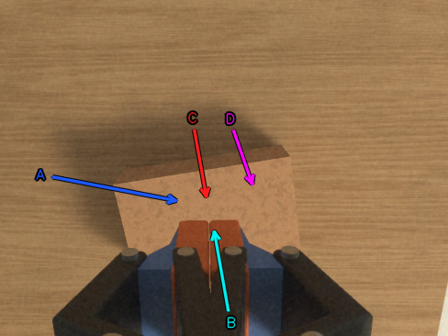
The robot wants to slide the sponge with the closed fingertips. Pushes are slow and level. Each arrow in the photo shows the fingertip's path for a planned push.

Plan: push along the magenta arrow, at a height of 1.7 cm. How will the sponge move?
It slides, and turns clockwise by about 20° (seen from above).
